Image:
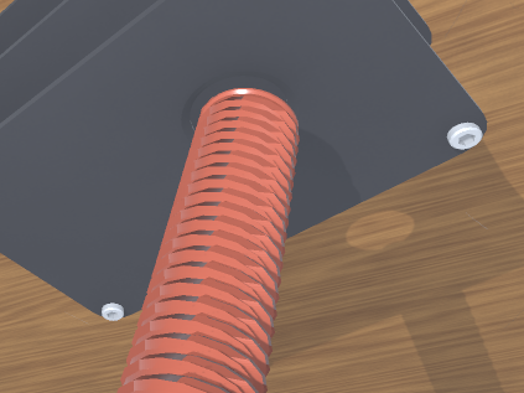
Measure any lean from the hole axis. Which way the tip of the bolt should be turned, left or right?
It should be turned to the left.
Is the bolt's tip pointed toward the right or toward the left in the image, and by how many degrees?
Toward the right, 15°
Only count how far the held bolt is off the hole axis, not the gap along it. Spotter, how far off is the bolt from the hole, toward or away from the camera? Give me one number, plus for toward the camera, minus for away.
+7 mm
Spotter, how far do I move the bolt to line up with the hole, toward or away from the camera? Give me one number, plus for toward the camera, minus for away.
-7 mm
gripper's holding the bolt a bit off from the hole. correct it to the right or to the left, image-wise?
to the left
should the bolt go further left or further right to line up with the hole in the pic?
further left
